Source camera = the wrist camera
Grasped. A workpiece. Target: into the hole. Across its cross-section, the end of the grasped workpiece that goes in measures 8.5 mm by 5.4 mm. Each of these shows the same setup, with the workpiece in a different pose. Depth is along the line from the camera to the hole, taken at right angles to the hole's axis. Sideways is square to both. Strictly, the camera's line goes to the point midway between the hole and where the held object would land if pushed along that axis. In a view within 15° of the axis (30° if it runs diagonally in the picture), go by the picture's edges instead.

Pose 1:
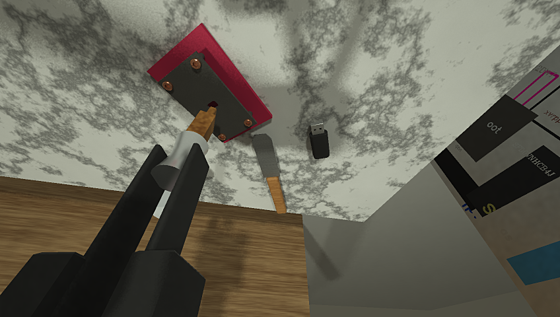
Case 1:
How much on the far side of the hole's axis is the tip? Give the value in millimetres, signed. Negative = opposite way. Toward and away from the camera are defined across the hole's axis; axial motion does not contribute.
-4.1
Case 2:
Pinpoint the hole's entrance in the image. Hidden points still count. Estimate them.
(212, 105)
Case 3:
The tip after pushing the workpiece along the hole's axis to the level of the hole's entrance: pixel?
(216, 102)
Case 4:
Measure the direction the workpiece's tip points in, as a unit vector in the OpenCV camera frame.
[0.05, -0.66, 0.75]

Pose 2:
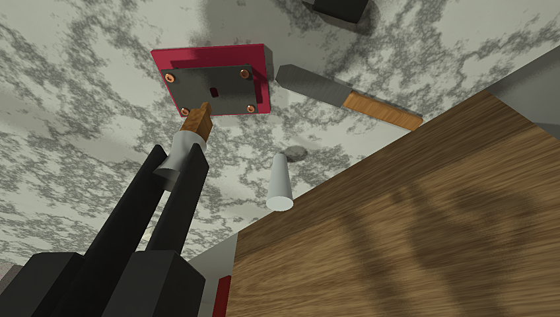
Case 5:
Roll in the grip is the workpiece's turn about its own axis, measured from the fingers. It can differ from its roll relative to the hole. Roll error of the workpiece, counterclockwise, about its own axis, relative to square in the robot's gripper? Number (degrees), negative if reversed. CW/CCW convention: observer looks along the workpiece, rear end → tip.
0
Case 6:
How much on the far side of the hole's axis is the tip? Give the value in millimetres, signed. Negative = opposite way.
0.0
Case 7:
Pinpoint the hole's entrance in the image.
(214, 92)
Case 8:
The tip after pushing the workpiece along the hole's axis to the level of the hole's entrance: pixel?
(214, 92)
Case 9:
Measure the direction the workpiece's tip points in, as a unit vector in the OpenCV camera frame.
[0.00, -0.71, 0.70]

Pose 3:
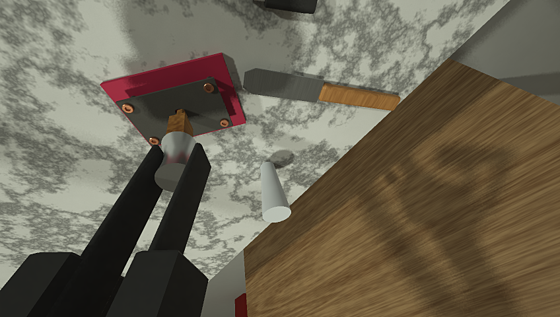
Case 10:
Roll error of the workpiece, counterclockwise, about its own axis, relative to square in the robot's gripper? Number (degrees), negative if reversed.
4
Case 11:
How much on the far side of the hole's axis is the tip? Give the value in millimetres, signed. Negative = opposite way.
-1.2
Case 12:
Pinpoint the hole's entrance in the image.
(180, 114)
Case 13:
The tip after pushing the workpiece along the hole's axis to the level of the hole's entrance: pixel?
(182, 113)
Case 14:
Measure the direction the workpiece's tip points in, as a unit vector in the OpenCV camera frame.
[-0.31, -0.62, 0.72]

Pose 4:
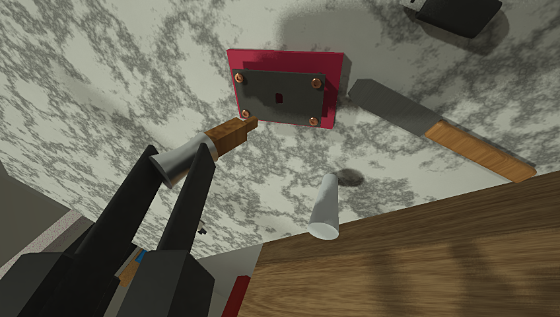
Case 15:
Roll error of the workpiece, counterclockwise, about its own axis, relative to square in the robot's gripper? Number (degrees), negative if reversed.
-14
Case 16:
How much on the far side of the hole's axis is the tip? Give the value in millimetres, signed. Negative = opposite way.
12.3
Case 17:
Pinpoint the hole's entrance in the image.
(278, 98)
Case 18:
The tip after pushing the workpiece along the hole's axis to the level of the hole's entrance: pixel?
(266, 106)
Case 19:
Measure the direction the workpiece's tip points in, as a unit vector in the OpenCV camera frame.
[0.61, -0.49, 0.62]

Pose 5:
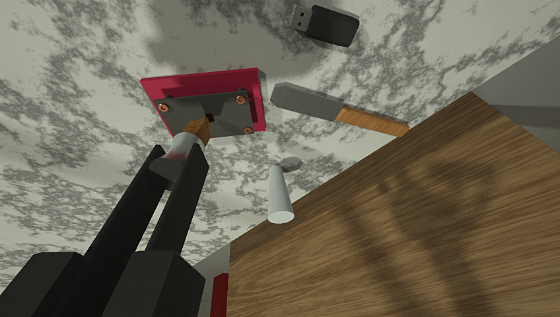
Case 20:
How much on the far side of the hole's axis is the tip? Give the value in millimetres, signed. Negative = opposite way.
-0.5
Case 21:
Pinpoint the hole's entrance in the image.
(209, 118)
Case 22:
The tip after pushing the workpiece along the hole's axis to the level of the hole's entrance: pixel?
(206, 116)
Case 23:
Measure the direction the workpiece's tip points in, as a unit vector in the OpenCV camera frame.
[-0.06, -0.52, 0.85]

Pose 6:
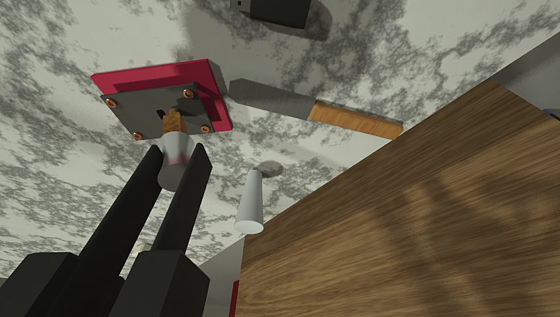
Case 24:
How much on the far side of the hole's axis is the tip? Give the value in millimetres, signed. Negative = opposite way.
-9.8
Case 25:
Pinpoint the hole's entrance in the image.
(162, 115)
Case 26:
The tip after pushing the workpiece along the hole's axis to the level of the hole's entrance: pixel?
(175, 112)
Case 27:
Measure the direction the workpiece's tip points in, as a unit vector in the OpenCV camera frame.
[-0.39, -0.62, 0.68]

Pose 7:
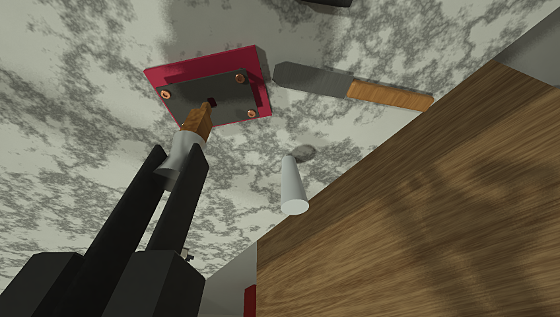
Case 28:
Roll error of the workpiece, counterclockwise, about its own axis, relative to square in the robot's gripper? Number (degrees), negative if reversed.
0
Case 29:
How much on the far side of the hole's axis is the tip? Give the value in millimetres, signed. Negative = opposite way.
-2.4
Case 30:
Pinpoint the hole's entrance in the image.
(212, 102)
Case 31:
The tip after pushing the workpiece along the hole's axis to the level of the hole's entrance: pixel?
(210, 99)
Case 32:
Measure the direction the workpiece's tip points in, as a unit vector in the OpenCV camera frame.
[0.00, -0.71, 0.70]

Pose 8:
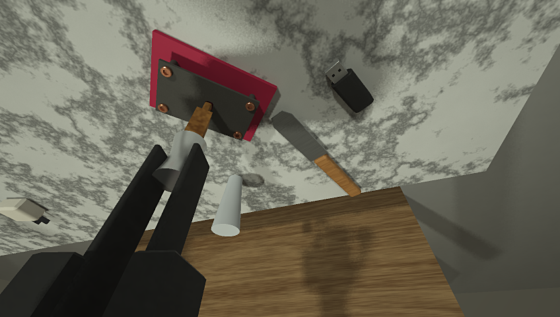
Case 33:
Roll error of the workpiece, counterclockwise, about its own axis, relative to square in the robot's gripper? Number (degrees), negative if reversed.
-29
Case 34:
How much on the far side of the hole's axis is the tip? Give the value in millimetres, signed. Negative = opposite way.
0.0
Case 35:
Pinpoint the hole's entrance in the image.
(208, 106)
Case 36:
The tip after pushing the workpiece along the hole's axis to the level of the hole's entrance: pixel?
(208, 106)
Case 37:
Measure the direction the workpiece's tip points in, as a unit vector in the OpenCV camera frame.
[0.00, -0.71, 0.70]
